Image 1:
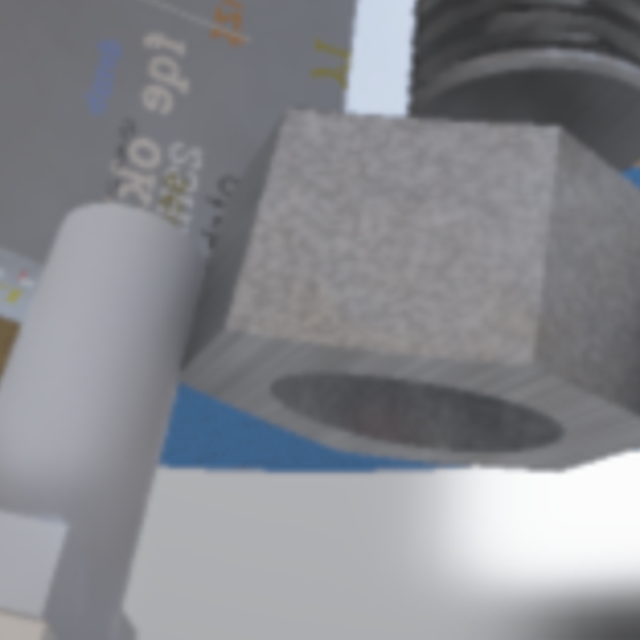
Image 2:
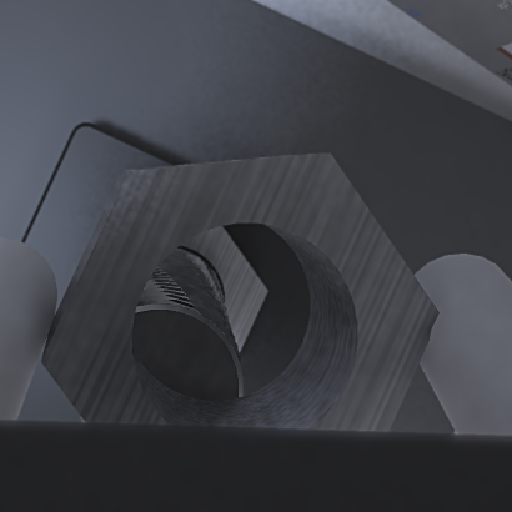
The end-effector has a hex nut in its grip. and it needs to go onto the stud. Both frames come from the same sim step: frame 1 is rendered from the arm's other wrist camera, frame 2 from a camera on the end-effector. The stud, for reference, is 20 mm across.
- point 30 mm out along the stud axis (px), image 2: [147, 492]
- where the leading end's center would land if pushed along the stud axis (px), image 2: [217, 303]
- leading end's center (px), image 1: [451, 216]
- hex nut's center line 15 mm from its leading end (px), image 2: [242, 333]
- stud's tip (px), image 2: [159, 389]
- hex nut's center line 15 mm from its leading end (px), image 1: [420, 393]
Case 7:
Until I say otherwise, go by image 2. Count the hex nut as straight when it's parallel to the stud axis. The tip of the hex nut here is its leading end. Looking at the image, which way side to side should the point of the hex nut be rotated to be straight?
Right
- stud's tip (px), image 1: [540, 134]
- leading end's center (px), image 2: [218, 306]
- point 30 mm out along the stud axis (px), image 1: [542, 544]
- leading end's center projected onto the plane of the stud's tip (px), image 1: [452, 192]
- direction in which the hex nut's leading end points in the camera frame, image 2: [-0.13, -0.01, 0.99]
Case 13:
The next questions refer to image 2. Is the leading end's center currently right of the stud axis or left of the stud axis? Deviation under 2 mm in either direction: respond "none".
right
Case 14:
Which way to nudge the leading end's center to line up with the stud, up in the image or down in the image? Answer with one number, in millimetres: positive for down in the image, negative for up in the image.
10
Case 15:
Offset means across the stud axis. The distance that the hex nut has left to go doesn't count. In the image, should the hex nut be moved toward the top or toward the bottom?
Bottom
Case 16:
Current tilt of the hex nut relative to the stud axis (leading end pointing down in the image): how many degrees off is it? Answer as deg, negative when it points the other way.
0
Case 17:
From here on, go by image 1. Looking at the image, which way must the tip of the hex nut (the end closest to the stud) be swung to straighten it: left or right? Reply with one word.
left
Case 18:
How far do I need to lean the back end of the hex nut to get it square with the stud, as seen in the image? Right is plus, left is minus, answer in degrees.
6°
